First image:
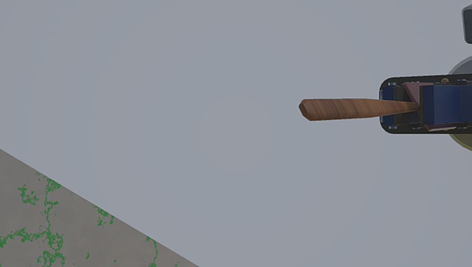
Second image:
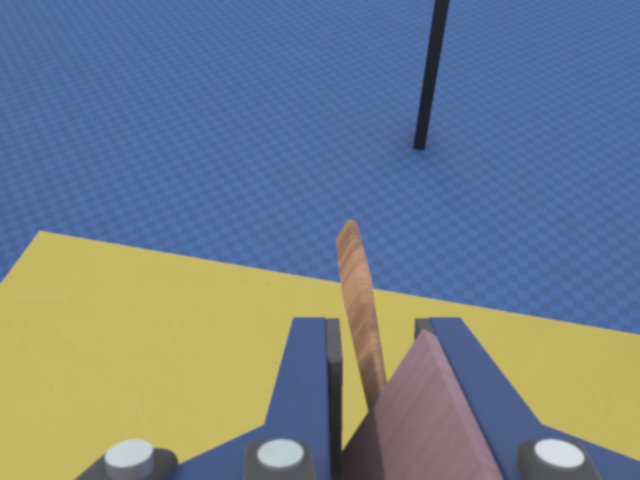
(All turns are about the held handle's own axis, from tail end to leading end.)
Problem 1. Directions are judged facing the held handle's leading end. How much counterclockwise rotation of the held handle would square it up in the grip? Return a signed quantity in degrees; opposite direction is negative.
-30
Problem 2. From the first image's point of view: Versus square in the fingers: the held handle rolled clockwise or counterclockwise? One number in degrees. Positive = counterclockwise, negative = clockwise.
30
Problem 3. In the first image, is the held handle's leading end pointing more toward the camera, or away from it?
toward
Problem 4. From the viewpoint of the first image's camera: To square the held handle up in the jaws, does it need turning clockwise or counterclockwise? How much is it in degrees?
clockwise, 30 degrees
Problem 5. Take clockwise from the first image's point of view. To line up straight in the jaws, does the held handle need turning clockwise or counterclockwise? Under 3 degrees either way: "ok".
clockwise
